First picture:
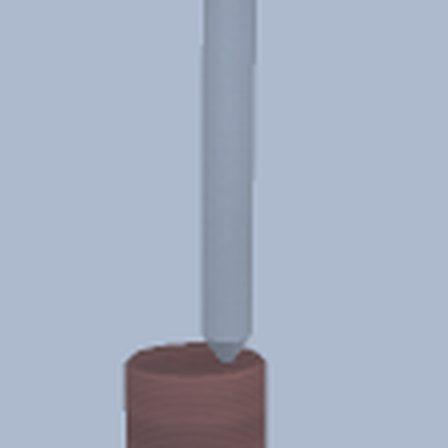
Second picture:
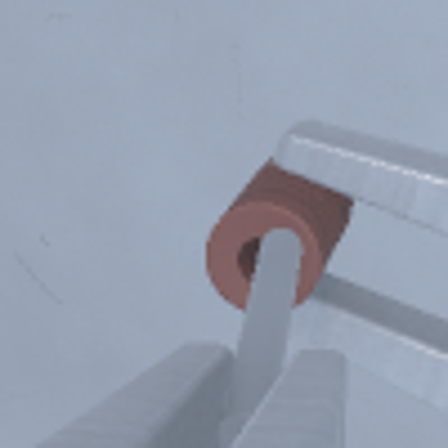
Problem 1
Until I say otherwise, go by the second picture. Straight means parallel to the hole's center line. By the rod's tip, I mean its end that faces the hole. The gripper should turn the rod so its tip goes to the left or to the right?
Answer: So the tip goes to the right.
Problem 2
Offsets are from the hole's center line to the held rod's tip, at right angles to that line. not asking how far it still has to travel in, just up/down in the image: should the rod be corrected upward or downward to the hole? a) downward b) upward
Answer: a
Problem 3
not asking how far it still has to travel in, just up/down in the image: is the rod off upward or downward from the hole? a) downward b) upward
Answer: b
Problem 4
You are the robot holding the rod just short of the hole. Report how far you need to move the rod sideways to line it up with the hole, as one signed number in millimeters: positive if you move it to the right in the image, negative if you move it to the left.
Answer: -2.3 mm
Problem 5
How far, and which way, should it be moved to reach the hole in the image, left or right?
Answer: 2.3 mm left
